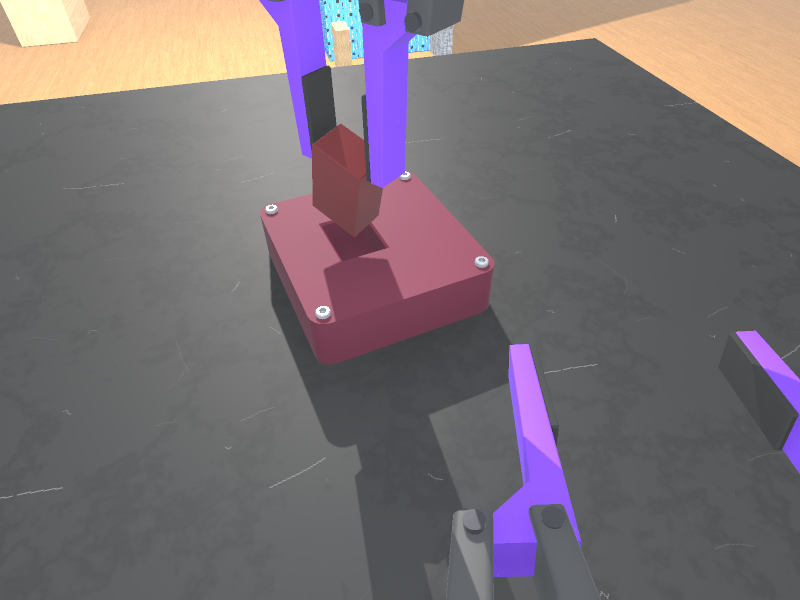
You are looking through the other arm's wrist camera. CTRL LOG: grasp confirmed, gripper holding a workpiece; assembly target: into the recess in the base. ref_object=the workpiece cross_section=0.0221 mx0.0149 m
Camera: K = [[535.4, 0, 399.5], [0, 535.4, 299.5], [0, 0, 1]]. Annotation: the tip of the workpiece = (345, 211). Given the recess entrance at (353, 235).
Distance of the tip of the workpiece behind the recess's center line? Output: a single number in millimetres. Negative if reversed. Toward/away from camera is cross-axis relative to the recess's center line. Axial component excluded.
0.5
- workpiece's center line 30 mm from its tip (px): (349, 159)
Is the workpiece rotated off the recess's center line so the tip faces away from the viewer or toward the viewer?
away
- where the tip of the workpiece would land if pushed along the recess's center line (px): (348, 235)
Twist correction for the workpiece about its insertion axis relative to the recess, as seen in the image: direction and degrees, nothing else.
clockwise 28°
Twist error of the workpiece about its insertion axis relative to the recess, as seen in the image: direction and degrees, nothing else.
counterclockwise 28°
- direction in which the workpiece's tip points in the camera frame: [-0.13, 0.46, 0.88]
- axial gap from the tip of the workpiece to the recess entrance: 12.0 mm
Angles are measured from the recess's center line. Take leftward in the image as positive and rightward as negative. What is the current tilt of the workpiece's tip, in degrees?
6°
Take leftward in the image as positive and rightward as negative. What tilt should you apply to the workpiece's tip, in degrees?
-6°
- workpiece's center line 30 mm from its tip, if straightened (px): (338, 142)
